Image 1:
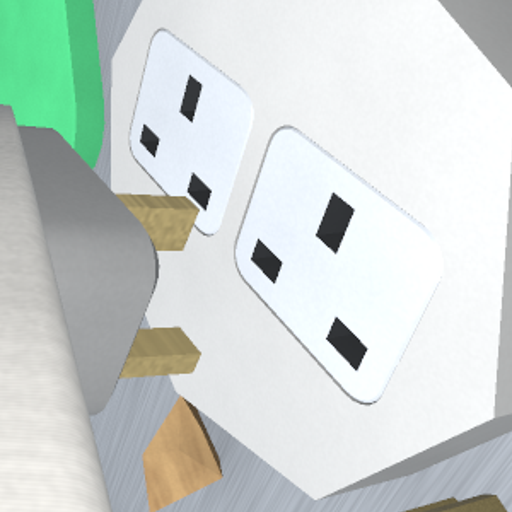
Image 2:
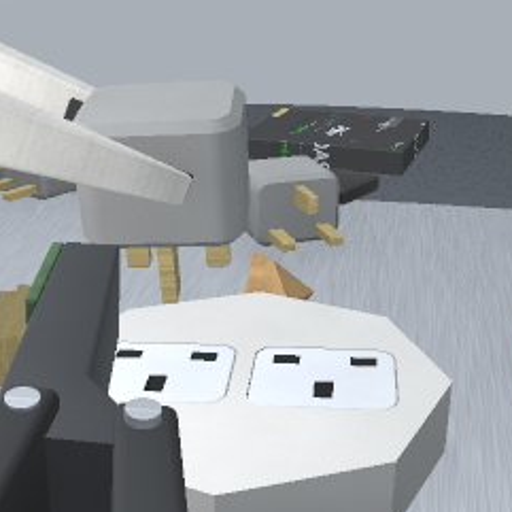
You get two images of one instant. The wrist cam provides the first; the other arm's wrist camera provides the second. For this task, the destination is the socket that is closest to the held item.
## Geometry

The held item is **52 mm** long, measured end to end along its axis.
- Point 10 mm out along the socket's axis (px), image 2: (158,338)
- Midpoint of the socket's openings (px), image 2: (160,370)
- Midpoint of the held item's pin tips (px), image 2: (175,281)
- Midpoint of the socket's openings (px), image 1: (320,257)
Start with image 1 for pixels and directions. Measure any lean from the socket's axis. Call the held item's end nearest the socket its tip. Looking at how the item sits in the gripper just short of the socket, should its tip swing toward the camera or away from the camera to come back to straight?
Its tip should swing 7° toward the camera.
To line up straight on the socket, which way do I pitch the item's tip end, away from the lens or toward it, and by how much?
Toward the lens, 7°
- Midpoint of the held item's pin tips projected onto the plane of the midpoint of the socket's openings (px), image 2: (179,369)
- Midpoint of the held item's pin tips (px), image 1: (171,260)
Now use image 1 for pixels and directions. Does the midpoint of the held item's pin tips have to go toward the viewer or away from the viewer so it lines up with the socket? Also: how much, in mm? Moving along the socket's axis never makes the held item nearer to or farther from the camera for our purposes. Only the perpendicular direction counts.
Toward, 4.6 mm
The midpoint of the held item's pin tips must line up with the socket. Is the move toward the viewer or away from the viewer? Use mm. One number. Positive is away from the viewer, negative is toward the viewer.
-4.6
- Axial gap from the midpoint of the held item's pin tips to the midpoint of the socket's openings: 26.6 mm
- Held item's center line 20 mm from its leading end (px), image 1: (69,260)
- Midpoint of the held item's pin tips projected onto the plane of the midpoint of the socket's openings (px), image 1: (298,243)
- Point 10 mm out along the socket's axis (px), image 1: (273,264)
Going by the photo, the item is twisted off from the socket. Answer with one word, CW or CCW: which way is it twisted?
CCW
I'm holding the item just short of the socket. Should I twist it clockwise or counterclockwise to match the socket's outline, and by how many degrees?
Clockwise, 3 degrees.
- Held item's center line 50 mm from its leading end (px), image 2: (158,107)
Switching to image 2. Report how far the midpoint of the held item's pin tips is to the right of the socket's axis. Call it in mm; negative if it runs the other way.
5.5
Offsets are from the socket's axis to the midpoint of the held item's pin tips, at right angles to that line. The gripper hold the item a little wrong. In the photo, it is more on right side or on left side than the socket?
Right side
